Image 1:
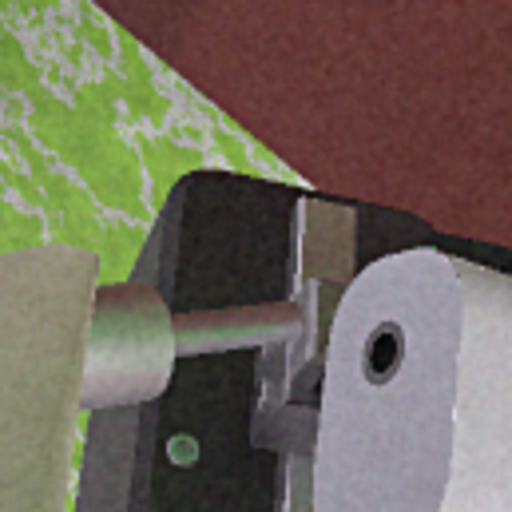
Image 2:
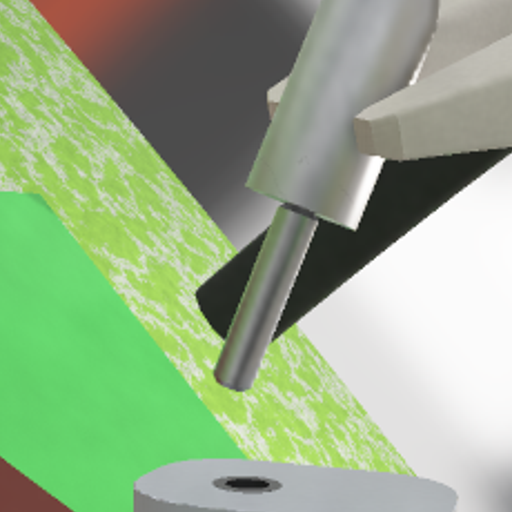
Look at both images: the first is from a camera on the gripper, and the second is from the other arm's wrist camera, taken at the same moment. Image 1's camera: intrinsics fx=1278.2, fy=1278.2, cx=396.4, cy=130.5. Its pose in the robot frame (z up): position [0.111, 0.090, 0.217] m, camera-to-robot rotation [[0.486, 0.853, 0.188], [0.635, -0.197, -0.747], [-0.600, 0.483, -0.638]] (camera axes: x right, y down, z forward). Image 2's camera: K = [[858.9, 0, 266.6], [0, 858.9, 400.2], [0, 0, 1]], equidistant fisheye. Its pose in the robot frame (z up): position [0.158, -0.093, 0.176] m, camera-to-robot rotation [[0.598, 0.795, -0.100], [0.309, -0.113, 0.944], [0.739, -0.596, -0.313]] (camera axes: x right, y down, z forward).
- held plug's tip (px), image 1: (296, 320)
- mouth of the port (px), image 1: (383, 353)
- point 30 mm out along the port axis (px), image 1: (130, 280)
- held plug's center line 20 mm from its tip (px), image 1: (122, 342)
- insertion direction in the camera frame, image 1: [0.76, 0.32, 0.56]
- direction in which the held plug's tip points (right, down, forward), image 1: [0.74, 0.00, 0.67]
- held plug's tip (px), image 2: (229, 386)
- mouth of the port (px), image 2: (247, 484)
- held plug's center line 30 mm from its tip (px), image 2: (348, 90)
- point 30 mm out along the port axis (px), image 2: (259, 176)
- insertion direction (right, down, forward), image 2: [-0.04, 0.99, 0.13]
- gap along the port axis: 9.9 mm
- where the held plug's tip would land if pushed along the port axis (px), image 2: (226, 487)
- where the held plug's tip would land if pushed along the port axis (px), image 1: (371, 342)

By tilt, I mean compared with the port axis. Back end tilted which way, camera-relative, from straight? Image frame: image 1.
Toward the camera.

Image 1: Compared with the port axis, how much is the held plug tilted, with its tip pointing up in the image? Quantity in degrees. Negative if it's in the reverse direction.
18

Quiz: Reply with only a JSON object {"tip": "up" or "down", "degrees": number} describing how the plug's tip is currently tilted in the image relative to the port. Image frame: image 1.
{"tip": "up", "degrees": 18}

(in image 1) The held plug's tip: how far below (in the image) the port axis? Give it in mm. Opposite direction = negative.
-0.7

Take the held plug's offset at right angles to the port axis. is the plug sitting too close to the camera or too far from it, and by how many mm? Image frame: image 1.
too far from the camera, 2.6 mm

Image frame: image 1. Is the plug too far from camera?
Yes

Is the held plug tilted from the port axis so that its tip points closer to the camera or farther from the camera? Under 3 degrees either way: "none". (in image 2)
farther

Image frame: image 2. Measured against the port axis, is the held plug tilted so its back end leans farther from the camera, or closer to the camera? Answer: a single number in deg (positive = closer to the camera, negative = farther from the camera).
5
